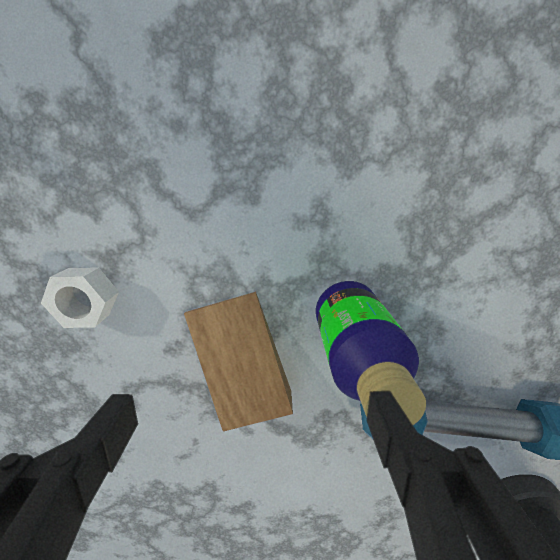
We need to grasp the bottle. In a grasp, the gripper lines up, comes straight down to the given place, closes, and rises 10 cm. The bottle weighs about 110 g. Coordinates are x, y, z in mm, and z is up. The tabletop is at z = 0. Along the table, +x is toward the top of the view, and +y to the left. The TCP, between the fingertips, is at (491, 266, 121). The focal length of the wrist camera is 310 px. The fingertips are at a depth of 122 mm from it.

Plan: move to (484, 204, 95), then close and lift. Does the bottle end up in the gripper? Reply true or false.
true

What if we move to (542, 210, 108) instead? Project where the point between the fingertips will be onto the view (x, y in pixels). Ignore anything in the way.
(397, 273)

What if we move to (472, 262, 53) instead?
(267, 352)
